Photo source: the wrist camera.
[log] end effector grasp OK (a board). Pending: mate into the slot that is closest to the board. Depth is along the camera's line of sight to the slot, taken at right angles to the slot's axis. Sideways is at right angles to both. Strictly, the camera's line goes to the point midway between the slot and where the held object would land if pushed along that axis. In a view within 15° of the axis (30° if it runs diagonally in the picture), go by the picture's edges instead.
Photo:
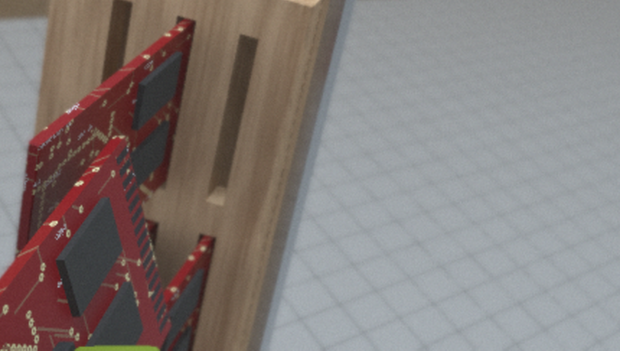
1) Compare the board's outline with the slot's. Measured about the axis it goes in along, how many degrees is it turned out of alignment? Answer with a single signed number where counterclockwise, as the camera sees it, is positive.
+19 degrees

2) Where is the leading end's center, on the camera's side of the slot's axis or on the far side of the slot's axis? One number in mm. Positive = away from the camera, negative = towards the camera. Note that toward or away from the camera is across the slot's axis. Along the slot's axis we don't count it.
2.4

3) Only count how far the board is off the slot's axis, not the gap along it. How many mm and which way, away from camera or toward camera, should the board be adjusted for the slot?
2.4 mm toward the camera.

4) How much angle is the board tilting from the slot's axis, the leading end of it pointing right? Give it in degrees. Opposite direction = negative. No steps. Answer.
-6

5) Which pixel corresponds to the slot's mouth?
x=231, y=123

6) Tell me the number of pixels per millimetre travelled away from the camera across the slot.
4.7

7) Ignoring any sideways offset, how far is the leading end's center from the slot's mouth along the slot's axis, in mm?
31.1 mm

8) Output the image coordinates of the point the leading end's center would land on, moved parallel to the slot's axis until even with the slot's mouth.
x=228, y=134

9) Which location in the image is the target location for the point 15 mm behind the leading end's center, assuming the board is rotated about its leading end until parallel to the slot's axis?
x=88, y=302

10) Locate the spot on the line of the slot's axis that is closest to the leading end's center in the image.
x=147, y=221

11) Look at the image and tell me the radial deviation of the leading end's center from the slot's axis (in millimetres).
2.6
